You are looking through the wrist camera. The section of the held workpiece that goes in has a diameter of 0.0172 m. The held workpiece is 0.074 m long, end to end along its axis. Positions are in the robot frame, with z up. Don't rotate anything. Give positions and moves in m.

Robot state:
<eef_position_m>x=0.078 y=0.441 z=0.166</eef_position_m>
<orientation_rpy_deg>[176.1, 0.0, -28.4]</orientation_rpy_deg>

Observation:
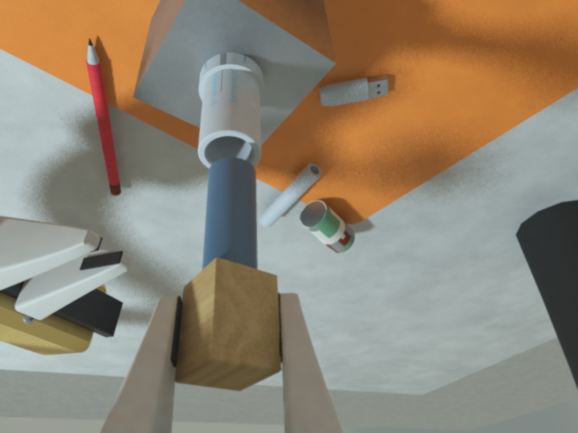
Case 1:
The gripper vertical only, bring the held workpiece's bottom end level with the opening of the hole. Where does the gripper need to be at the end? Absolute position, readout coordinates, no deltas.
x=0.078 y=0.441 z=0.159
